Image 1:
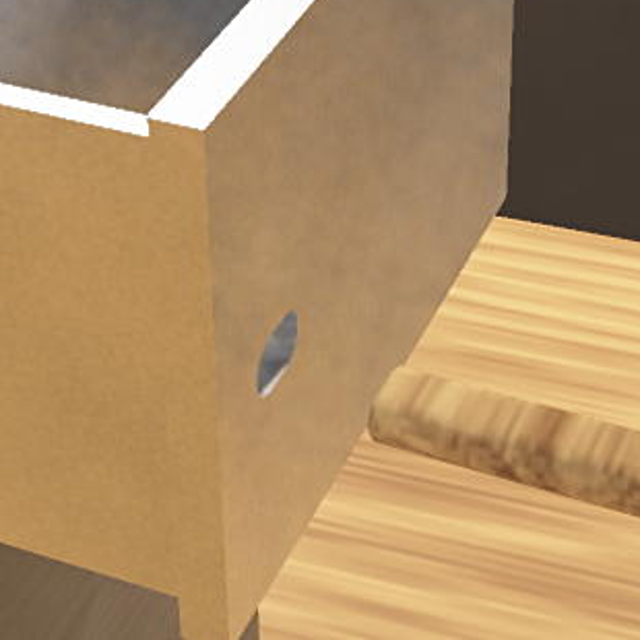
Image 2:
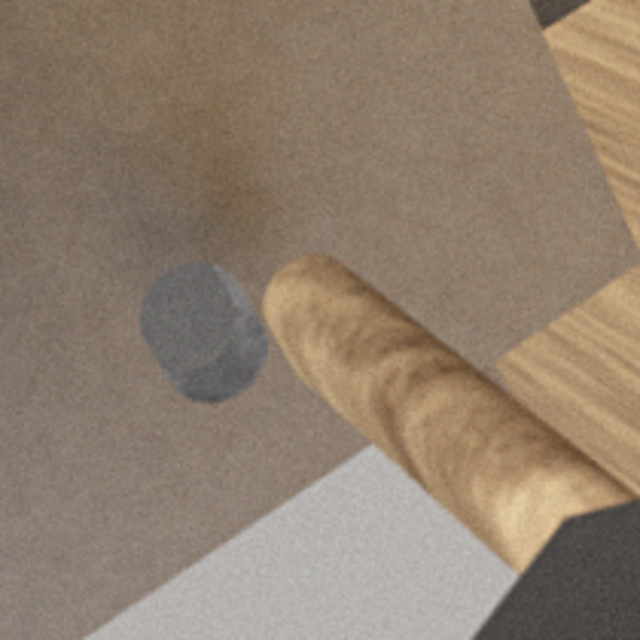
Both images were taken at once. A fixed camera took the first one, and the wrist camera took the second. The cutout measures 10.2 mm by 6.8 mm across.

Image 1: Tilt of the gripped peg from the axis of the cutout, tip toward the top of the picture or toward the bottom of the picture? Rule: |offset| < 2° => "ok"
ok
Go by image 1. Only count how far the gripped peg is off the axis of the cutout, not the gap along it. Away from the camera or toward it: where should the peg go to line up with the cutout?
Toward it
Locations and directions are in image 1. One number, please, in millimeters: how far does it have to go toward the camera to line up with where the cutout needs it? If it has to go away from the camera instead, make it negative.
+5 mm
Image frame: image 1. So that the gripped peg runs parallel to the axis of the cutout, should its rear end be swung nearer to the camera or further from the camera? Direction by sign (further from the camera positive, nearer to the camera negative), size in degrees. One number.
0
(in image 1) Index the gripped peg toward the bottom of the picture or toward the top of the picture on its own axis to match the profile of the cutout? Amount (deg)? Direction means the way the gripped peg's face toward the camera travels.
0°
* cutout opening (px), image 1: (277, 353)
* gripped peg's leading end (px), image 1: (382, 402)
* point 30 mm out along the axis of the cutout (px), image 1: (564, 428)
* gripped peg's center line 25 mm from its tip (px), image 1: (623, 469)
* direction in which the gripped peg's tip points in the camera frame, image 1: [-0.91, -0.20, 0.36]
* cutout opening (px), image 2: (205, 333)
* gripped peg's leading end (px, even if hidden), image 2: (318, 318)
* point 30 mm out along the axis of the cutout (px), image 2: (404, 530)
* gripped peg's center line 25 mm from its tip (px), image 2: (514, 484)
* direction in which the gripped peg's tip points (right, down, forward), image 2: [-0.56, -0.35, 0.75]
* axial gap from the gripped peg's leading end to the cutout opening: 10 mm
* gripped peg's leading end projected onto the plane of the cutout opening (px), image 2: (254, 262)
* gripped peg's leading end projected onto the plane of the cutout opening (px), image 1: (288, 377)
